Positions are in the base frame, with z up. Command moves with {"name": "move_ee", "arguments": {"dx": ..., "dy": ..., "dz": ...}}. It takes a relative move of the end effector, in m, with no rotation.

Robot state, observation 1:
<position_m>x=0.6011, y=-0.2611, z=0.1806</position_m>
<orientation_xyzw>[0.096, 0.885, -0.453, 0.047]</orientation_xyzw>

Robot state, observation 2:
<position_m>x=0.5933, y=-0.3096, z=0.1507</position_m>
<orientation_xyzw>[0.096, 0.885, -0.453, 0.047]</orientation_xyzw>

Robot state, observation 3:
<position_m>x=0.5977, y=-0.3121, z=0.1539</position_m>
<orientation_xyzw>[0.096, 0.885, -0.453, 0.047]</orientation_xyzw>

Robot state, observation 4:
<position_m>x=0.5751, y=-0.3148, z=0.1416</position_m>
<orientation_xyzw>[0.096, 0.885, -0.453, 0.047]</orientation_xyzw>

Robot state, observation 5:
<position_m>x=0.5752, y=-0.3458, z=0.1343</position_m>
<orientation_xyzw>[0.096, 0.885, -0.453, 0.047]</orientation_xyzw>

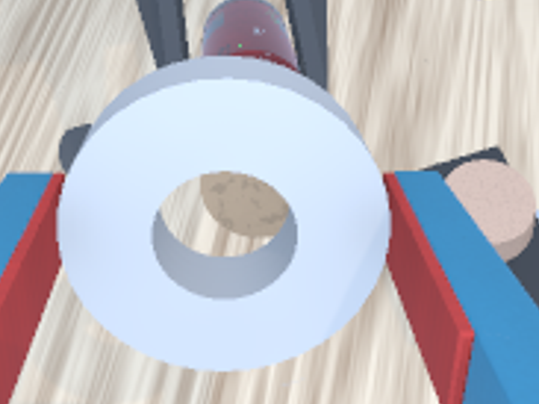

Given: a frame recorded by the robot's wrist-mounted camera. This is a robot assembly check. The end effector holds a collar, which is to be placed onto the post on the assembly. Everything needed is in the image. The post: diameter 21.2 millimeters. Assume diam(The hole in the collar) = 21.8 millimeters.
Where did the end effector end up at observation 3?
x=0.5977, y=-0.3121, z=0.1539

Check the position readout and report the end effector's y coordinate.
-0.3458
